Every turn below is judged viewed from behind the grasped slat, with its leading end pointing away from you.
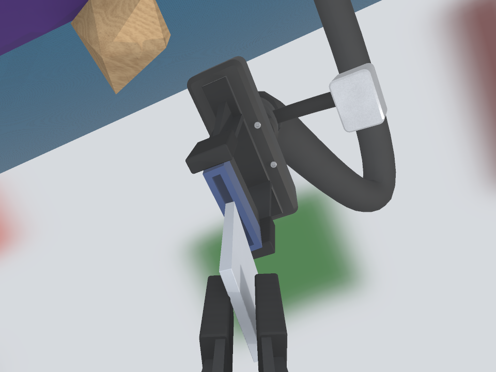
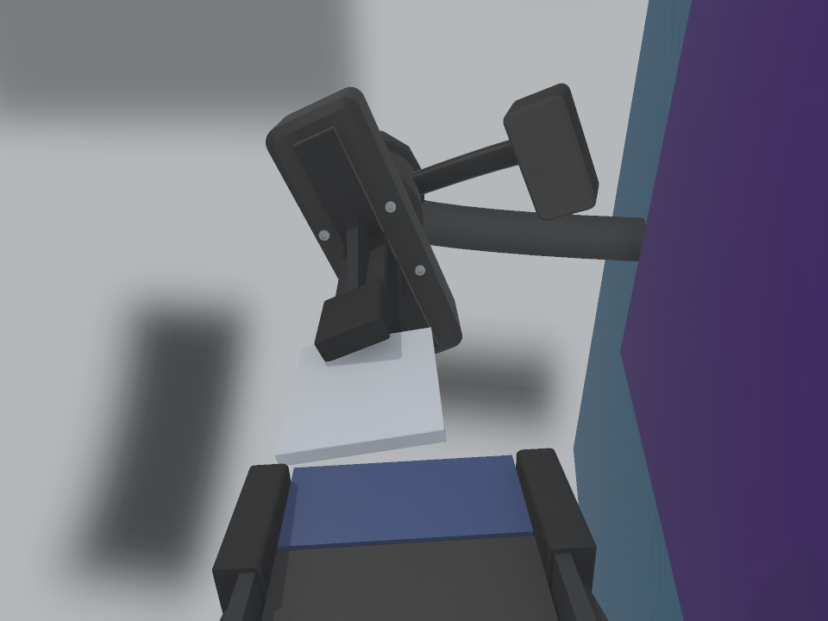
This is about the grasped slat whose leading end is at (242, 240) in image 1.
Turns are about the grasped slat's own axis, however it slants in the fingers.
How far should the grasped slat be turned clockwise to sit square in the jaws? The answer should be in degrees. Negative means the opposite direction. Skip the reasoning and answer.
14
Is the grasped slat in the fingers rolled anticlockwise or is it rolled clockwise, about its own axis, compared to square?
Anticlockwise
